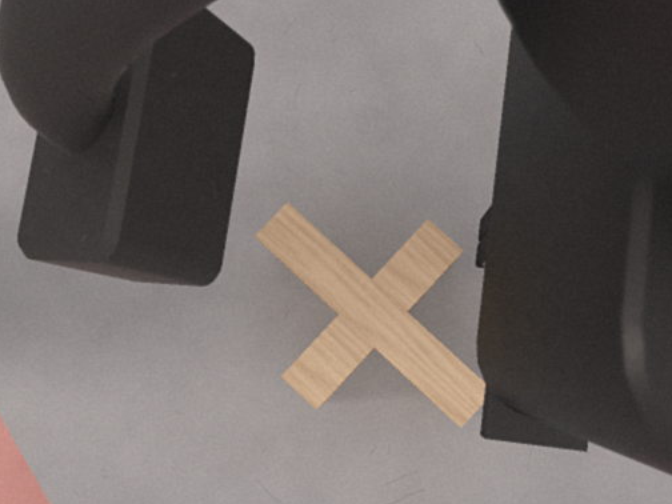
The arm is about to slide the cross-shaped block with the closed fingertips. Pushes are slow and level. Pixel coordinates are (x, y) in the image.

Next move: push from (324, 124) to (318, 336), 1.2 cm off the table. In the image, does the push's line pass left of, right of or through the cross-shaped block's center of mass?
Left of it

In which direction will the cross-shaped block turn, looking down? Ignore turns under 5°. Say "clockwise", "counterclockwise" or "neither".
counterclockwise
